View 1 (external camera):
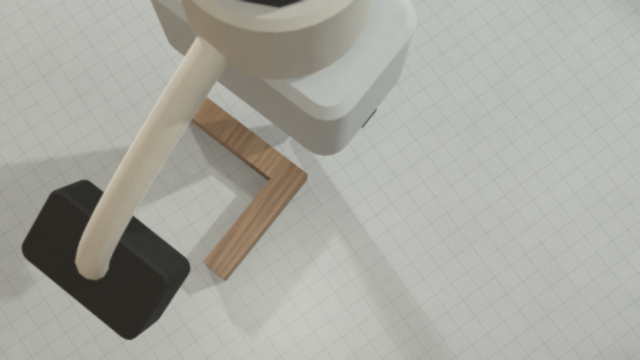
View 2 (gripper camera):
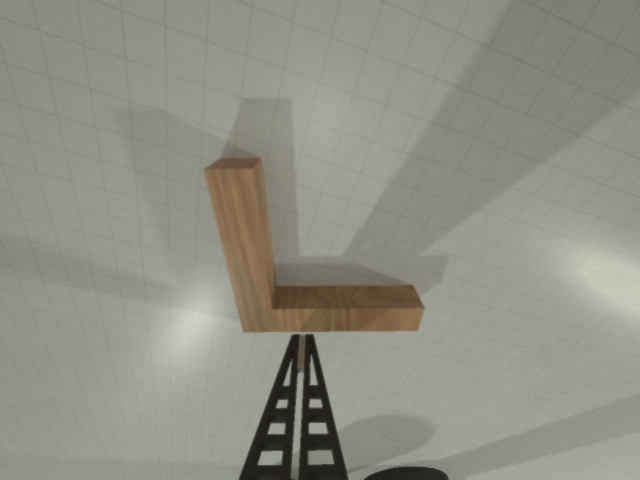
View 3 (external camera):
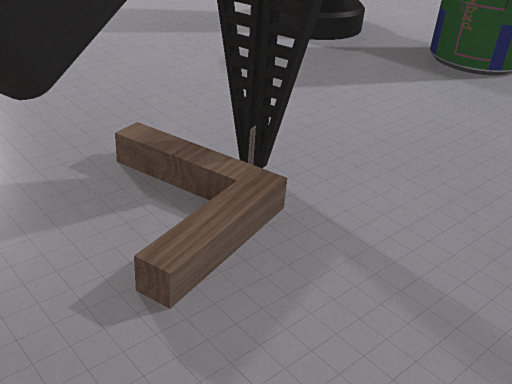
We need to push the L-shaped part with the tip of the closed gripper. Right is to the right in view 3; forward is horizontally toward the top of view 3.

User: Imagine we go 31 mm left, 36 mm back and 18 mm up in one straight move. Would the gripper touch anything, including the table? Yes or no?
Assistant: Yes
